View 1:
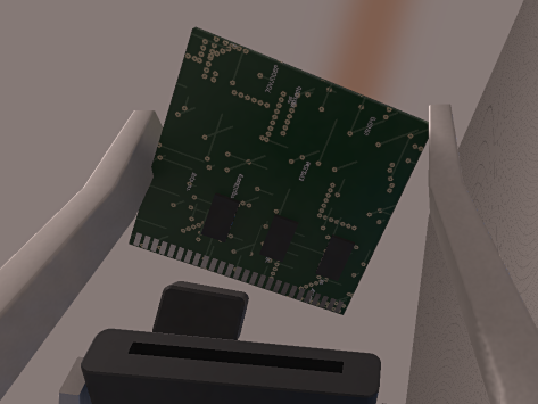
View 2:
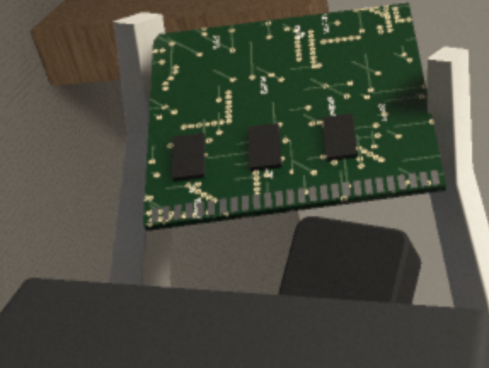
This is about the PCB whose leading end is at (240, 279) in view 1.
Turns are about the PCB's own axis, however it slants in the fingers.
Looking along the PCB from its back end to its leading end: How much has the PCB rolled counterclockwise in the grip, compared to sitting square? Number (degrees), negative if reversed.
3.1
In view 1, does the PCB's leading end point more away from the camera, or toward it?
away
